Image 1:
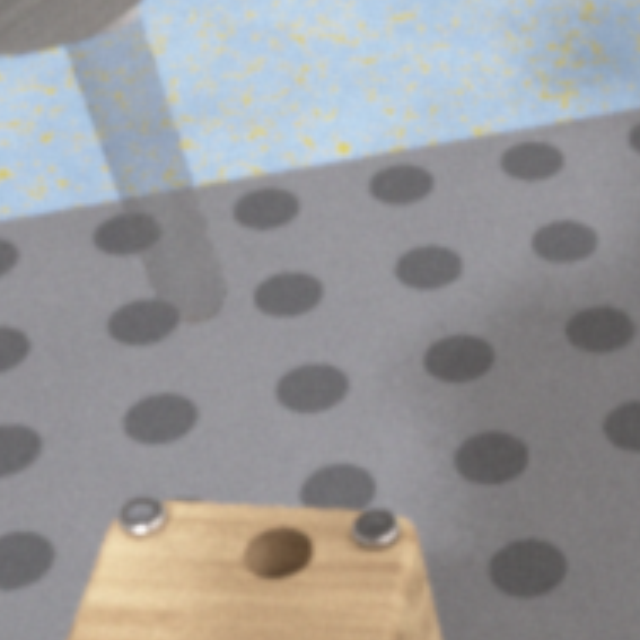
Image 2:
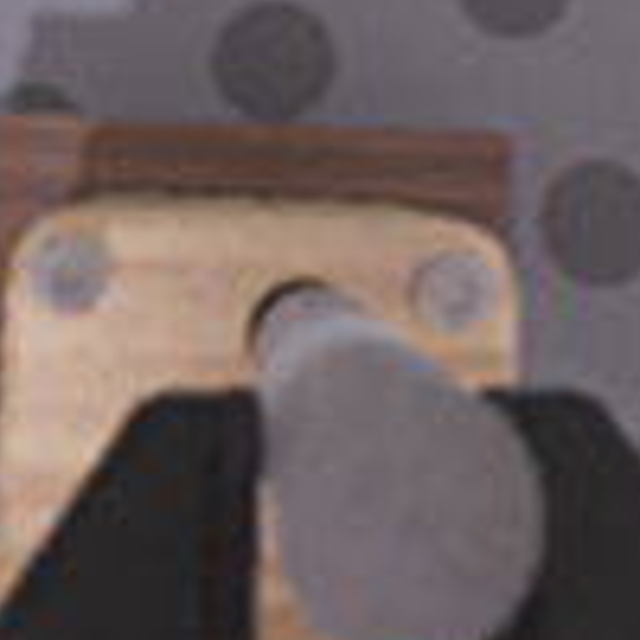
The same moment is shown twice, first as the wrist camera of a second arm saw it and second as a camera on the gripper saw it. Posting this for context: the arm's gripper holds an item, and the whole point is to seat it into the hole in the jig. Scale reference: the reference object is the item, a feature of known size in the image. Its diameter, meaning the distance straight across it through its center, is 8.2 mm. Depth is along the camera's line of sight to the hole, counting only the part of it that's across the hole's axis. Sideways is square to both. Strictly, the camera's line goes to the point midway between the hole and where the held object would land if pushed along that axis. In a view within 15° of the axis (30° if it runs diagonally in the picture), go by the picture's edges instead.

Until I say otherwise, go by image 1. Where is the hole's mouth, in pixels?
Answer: (278, 552)
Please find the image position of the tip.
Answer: (199, 314)
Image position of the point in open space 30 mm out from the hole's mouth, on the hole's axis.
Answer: (222, 388)
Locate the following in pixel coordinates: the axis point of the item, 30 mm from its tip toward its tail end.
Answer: (120, 83)
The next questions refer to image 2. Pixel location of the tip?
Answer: (314, 348)
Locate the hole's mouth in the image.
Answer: (301, 337)
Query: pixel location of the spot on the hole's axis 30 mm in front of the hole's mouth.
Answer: (321, 375)
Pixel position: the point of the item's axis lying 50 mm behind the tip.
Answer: (359, 428)
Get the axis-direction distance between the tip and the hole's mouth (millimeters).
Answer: 39.3 mm
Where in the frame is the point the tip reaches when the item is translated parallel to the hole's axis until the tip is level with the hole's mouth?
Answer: (290, 304)
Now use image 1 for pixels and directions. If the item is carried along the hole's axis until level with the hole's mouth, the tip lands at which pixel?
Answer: (274, 538)
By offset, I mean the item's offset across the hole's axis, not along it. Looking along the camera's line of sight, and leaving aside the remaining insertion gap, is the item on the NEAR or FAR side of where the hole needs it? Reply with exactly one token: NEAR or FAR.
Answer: FAR
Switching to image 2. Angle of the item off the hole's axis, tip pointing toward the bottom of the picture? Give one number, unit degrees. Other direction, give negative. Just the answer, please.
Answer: 2
